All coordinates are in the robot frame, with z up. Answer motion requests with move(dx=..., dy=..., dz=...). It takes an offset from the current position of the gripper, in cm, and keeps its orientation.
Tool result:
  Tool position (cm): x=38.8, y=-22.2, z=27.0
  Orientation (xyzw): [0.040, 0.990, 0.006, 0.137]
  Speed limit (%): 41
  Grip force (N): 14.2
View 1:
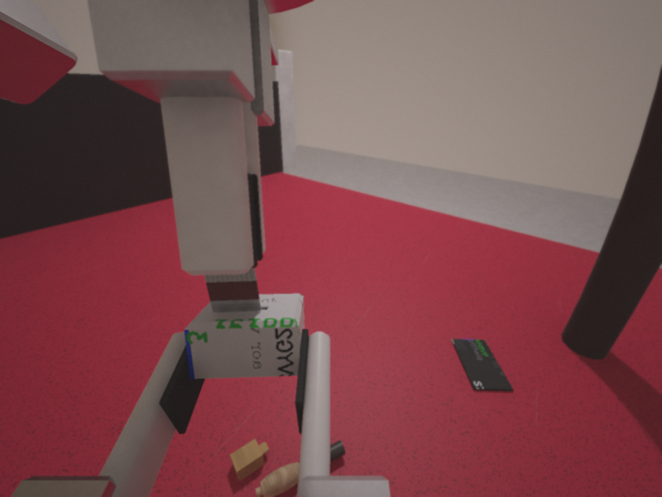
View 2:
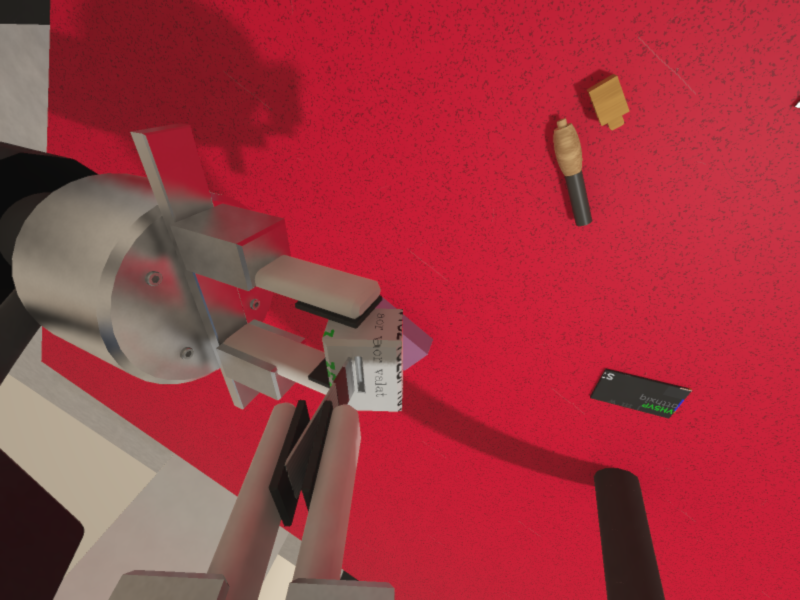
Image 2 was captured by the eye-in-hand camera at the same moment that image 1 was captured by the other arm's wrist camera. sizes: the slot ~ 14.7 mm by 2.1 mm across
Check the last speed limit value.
41%
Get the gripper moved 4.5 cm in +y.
move(dx=0.0, dy=4.5, dz=0.0)
